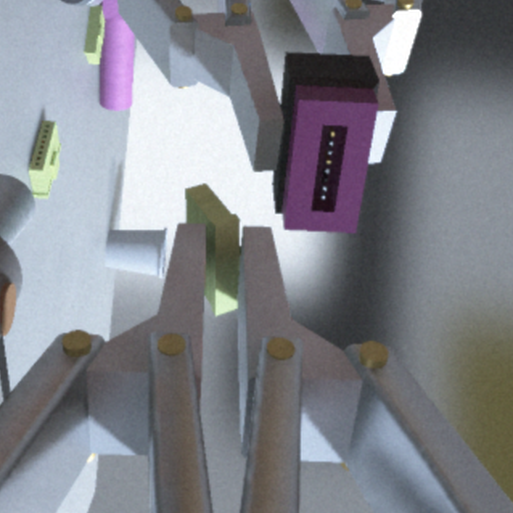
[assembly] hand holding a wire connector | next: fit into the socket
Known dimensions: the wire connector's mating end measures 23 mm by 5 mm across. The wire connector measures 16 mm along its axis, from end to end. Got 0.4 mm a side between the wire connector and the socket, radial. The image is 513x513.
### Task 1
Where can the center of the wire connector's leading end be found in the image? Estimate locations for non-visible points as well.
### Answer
(195, 227)
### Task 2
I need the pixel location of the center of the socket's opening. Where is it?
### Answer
(328, 170)
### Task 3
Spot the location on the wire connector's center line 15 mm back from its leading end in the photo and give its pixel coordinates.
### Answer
(225, 266)
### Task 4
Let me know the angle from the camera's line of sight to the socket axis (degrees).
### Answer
33 degrees
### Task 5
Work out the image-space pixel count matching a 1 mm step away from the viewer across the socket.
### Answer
3.6
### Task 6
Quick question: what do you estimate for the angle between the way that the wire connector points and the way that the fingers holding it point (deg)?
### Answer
27 degrees
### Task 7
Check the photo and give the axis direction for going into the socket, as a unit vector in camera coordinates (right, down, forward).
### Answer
[0.00, -0.52, 0.86]
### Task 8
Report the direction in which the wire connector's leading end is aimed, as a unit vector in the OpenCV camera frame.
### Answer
[-0.45, -0.48, 0.76]
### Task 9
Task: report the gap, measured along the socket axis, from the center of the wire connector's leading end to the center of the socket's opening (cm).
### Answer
1.16 cm
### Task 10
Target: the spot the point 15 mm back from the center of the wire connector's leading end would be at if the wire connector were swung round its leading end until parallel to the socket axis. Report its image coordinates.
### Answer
(193, 270)
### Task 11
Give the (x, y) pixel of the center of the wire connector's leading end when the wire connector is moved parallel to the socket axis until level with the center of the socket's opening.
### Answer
(197, 197)
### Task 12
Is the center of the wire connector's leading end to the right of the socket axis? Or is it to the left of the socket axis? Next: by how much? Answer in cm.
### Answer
Left, 3.13 cm
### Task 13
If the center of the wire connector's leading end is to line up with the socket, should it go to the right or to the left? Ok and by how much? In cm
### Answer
Right, 3.13 cm
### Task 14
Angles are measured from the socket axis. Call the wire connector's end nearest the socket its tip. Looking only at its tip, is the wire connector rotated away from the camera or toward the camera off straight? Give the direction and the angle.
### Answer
Toward the camera, 4°
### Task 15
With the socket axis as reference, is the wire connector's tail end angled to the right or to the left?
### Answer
Right
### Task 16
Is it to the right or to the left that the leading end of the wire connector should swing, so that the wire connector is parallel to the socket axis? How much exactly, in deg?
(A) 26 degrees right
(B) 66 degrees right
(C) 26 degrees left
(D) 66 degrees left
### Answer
A
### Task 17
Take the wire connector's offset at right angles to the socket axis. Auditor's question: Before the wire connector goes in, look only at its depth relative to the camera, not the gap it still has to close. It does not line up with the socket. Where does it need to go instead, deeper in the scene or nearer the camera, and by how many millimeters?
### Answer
Nearer the camera, 4.9 mm
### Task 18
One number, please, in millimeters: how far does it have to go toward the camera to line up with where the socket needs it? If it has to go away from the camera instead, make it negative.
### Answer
+4.9 mm
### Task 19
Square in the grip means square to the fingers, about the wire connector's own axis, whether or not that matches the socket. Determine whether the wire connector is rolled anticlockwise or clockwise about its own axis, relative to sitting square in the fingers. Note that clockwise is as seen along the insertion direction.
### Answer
Anticlockwise
